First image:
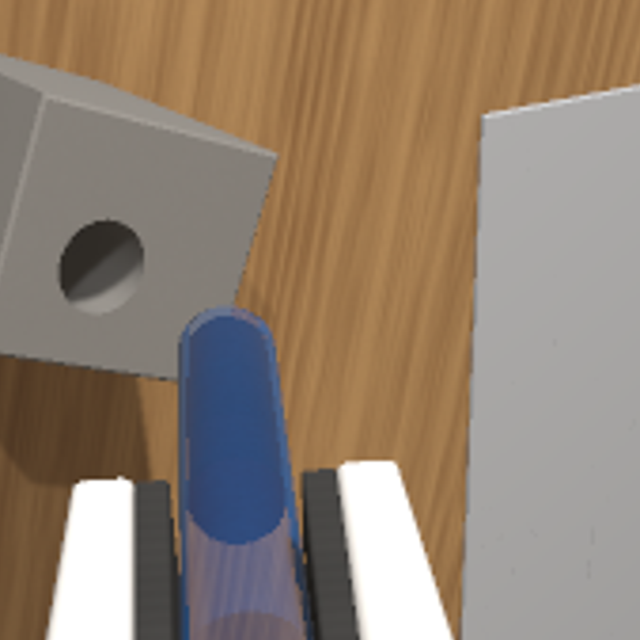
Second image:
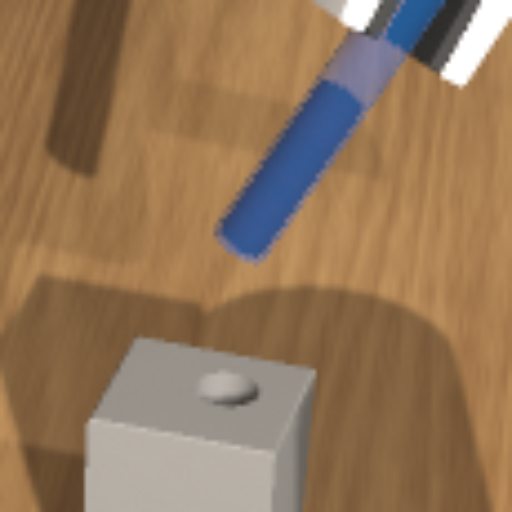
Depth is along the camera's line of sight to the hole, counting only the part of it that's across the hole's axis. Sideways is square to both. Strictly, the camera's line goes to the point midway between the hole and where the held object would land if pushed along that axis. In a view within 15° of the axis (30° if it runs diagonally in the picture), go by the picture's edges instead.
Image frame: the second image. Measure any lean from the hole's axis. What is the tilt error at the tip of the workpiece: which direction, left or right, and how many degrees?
Left, 29°
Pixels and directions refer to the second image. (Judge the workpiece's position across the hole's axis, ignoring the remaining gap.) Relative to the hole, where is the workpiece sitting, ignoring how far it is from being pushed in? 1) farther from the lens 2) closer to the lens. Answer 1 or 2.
1
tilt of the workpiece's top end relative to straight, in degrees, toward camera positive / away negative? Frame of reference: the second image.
-8°
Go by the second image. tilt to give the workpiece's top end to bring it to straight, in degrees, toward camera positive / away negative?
+8°
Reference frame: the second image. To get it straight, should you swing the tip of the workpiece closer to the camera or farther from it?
farther
